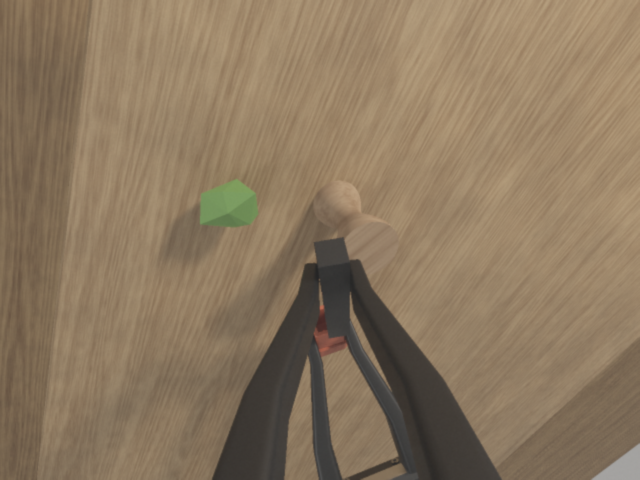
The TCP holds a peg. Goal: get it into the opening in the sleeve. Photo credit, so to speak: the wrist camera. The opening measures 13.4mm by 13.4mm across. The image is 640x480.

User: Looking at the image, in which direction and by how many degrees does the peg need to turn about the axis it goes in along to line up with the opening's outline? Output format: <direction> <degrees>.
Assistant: counterclockwise 9.1
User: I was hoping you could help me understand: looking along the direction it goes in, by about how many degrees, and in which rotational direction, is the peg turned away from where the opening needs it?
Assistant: 9.1° clockwise
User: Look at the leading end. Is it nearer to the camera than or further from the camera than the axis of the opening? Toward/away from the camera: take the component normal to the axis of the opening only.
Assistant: nearer
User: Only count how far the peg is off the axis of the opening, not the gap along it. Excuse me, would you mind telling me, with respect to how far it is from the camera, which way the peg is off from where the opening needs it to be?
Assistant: Too near the camera
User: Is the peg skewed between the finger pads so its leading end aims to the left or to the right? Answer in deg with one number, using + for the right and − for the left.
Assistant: -0.1
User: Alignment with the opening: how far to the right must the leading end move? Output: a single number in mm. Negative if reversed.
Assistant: -6.6
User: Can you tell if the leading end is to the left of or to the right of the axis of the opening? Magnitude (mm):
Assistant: right, 6.6 mm
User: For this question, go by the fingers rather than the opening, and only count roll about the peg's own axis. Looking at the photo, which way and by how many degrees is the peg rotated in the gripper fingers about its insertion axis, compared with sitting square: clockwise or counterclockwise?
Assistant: counterclockwise, 6.1°
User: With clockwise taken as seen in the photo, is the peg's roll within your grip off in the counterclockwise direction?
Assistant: Yes
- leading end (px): (337, 326)
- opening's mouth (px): (325, 318)
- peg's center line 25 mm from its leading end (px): (335, 309)
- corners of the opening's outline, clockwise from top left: (311, 312), (332, 305), (339, 325), (318, 332)
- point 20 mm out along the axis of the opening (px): (323, 304)
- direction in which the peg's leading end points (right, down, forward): [0.07, 0.60, 0.80]
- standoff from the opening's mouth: 0.2 mm
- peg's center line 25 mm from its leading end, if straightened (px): (335, 309)
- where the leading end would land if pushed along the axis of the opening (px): (337, 326)
